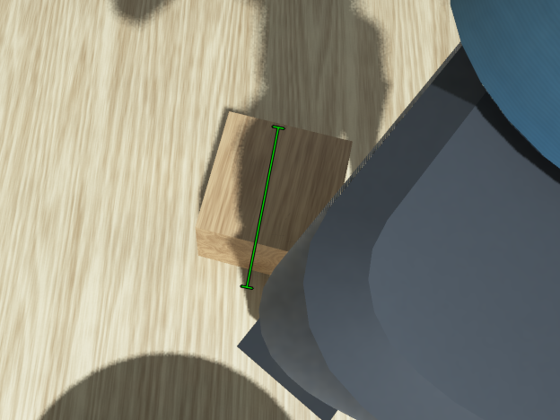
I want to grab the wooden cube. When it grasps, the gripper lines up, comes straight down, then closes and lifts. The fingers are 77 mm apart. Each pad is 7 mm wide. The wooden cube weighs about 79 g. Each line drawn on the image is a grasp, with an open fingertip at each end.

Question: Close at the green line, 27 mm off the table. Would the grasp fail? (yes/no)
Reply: no
